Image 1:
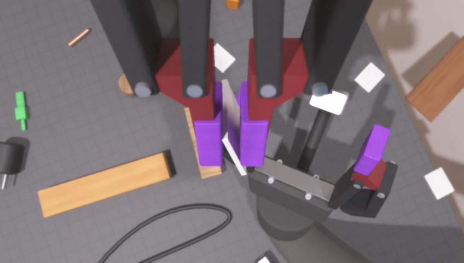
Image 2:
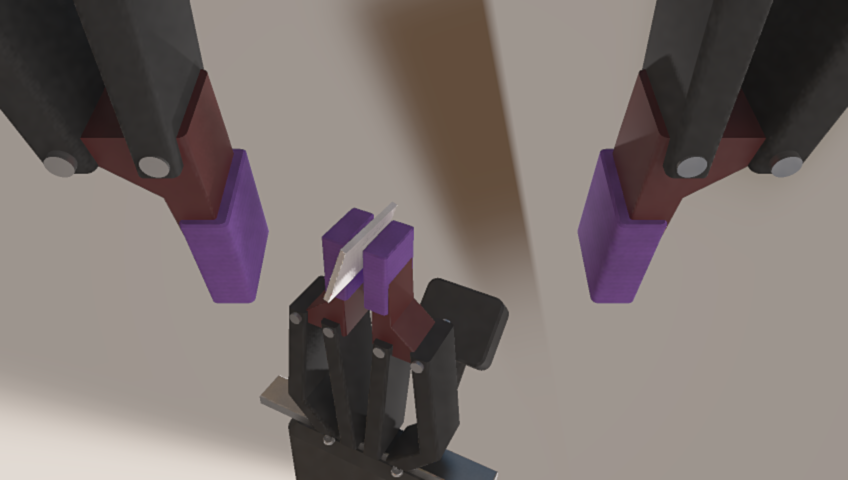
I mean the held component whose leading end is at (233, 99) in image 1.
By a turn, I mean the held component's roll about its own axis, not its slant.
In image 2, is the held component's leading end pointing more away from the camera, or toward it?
toward
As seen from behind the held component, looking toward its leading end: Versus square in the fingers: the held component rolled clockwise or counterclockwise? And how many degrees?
18° counterclockwise
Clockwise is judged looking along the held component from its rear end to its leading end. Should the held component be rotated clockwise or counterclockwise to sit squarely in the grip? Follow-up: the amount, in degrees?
18° clockwise
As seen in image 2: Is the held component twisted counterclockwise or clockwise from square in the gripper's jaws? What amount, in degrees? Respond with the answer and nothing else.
18° clockwise
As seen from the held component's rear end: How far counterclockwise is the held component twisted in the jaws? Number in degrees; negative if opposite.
18
